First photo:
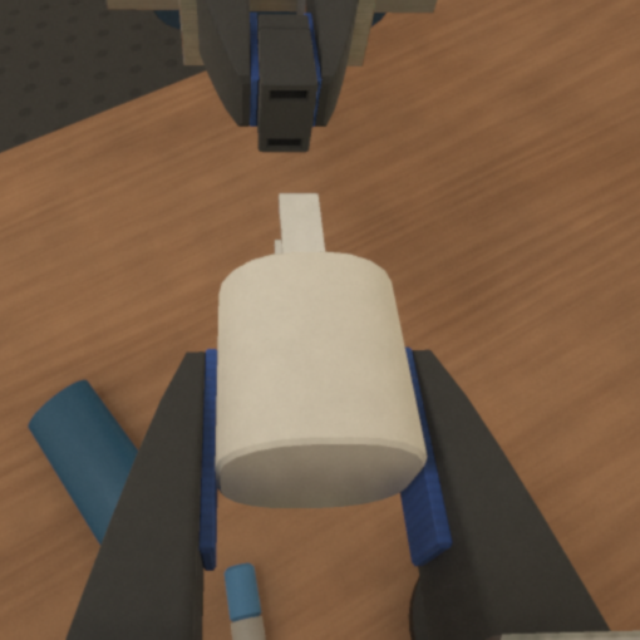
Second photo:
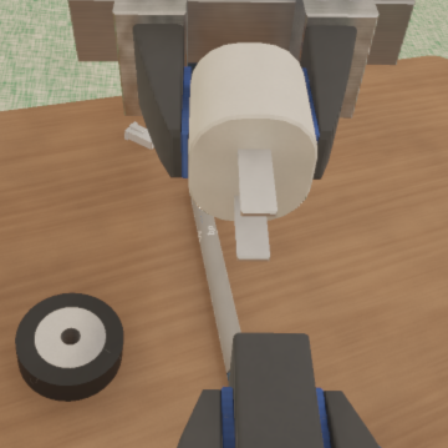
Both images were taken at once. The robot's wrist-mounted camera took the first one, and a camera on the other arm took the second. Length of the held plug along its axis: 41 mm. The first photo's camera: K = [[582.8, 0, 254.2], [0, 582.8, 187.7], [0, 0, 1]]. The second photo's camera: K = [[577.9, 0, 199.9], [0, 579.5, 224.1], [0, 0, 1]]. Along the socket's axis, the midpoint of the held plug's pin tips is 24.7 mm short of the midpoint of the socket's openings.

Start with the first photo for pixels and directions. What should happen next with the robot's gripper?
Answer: It's lined up and straight, so slide it straight in.

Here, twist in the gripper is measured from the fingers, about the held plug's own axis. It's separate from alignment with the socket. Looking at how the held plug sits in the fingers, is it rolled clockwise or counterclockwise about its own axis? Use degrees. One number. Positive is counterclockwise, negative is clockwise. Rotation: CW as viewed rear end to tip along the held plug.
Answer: 0.0
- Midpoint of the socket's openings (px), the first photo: (286, 120)
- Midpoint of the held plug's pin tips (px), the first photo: (294, 218)
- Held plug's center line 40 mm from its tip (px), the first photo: (316, 469)
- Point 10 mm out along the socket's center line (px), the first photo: (289, 156)
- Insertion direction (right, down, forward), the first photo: [-0.02, -0.75, 0.66]
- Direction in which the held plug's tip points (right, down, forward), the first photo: [-0.02, -0.75, 0.66]
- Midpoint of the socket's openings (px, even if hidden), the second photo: (265, 363)
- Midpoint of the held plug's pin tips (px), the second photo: (256, 238)
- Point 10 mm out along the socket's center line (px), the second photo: (261, 307)
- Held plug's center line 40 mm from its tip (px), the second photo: (245, 102)
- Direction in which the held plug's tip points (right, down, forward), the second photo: [-0.01, 0.75, -0.66]
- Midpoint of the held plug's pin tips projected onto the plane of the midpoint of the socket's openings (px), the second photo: (265, 363)
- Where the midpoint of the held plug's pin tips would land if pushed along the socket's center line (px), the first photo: (286, 120)

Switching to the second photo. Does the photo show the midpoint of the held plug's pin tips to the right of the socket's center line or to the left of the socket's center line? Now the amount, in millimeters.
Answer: 0.0 mm
